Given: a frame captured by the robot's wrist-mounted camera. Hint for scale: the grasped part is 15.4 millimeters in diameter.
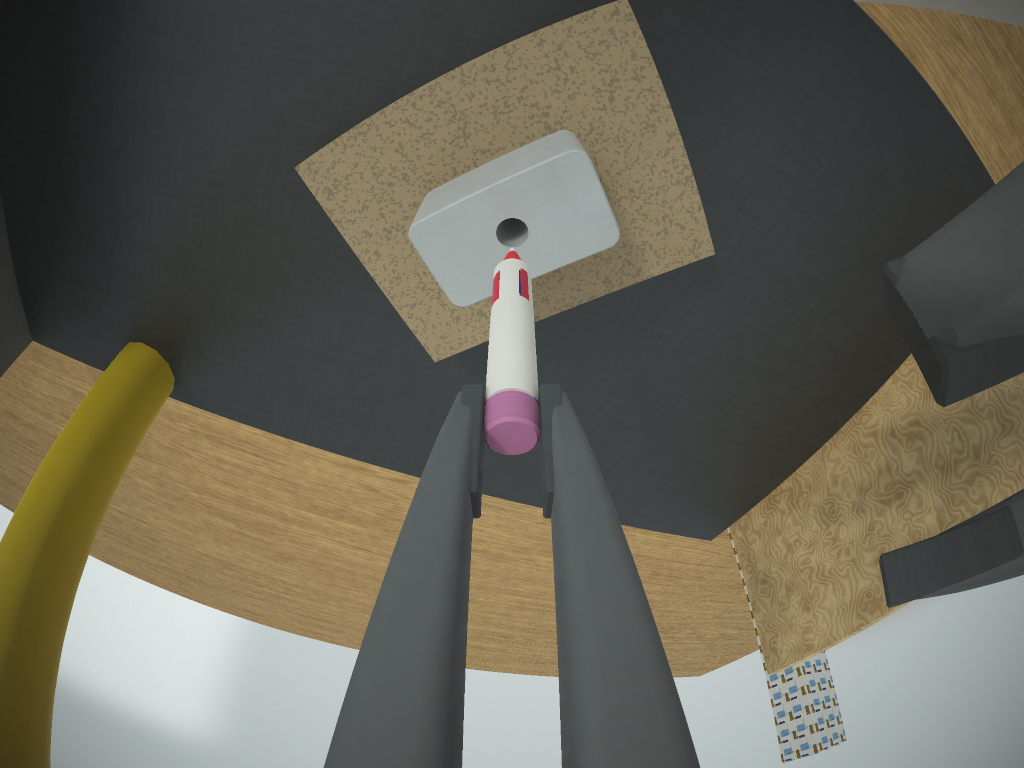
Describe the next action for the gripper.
It's lined up and straight, so slide it straight in.
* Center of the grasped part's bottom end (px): (512, 249)
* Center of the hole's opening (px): (512, 232)
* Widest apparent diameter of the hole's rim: 32 px
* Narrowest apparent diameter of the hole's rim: 29 px
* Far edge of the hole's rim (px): (512, 247)
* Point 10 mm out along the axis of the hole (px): (512, 241)
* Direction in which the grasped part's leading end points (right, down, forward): [0.00, -0.66, 0.75]
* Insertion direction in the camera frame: [0.00, -0.66, 0.75]
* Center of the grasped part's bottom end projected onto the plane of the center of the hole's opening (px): (512, 232)
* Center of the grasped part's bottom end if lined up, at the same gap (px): (512, 249)
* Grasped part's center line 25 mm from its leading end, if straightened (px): (512, 274)
